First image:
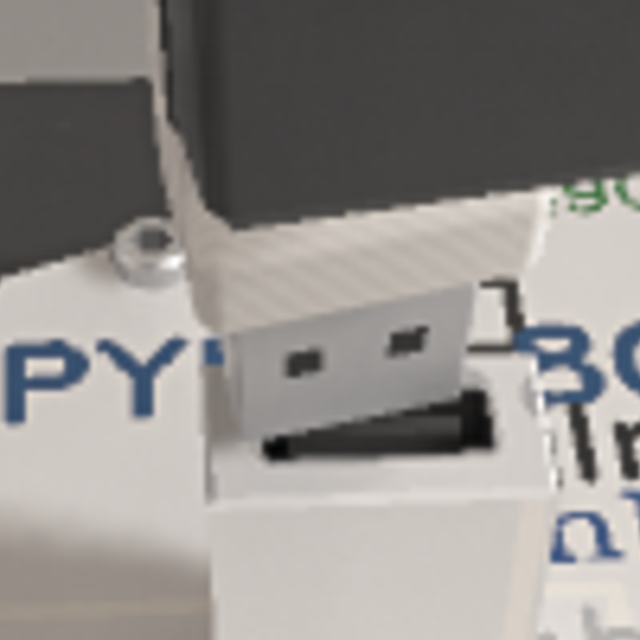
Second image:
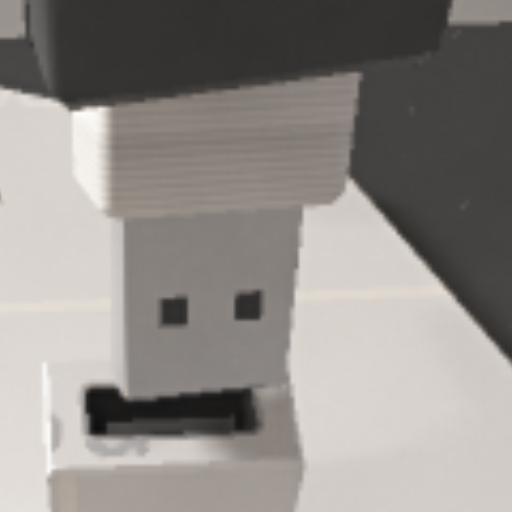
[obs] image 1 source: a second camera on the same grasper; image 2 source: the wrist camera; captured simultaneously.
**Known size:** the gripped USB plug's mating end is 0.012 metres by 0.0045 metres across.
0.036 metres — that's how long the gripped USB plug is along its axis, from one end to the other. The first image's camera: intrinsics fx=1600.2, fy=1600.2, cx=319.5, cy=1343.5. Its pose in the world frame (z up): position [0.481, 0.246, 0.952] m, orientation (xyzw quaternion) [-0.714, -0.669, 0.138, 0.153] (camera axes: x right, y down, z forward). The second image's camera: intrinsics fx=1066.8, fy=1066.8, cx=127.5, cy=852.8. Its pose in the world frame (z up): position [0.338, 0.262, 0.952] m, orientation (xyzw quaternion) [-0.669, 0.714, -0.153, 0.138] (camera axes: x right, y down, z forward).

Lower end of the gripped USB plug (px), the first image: (342, 383)
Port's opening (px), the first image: (376, 424)
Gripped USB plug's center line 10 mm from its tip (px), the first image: (348, 245)
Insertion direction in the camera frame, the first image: [-0.01, 0.40, 0.92]
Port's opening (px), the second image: (170, 409)
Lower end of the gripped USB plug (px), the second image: (198, 382)
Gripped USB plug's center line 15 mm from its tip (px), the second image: (209, 138)
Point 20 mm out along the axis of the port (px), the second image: (186, 136)
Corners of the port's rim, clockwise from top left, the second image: (84, 387), (250, 380), (258, 431), (88, 438)
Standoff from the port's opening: 2.4 mm
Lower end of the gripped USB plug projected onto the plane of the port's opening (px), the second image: (196, 408)
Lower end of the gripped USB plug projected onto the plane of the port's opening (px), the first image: (341, 425)
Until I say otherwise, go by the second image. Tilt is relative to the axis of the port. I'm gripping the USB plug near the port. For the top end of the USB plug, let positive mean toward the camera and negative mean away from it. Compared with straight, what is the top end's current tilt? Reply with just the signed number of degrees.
-21.0
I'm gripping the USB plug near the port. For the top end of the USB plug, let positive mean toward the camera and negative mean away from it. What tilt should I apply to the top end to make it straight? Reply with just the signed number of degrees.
21.0
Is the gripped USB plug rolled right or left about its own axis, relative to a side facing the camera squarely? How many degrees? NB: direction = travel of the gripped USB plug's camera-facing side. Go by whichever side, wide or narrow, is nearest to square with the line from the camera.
Right, 16.7°
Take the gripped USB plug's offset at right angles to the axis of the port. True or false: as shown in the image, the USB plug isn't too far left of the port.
True
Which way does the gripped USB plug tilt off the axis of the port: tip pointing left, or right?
Right
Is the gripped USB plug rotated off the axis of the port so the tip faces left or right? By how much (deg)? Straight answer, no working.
Right, 2.1°
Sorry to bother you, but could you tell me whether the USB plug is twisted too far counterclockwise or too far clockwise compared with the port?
Counterclockwise
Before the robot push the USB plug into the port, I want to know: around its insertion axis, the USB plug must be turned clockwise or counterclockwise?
Clockwise
